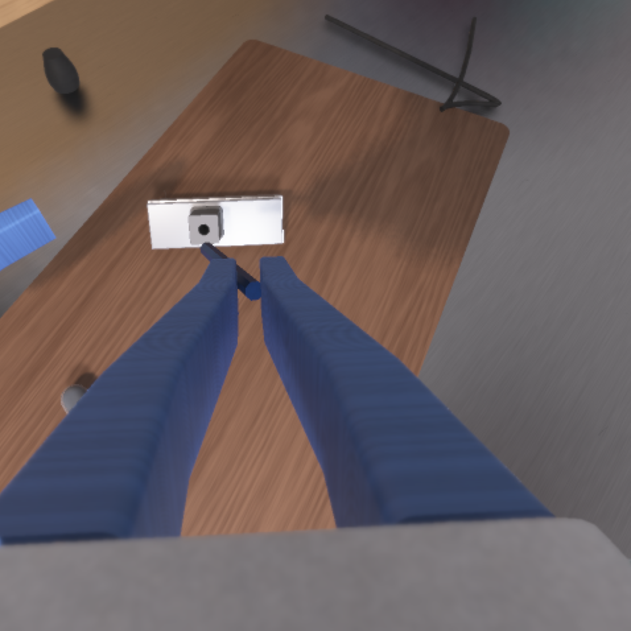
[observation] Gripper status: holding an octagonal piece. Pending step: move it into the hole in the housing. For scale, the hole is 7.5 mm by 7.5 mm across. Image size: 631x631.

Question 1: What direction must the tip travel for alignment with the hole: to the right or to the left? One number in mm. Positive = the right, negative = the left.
-9.0

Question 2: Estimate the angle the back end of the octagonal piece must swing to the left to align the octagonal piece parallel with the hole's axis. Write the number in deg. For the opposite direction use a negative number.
17.5

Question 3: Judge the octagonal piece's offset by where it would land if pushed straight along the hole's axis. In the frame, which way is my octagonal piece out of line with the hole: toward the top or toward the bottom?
top

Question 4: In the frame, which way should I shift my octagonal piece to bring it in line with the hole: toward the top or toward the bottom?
bottom
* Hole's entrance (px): (203,229)
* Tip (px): (206,249)
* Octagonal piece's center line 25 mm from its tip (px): (219,259)
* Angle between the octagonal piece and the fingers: 17.5°
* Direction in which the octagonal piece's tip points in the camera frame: [-0.33, -0.26, 0.91]
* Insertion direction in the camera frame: [-0.03, -0.29, 0.96]

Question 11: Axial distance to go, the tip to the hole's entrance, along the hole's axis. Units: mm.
Hard to tell from nearly end-on: roughly 70 to 102 mm. A look from the side would settle it.
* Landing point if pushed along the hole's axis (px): (216,222)
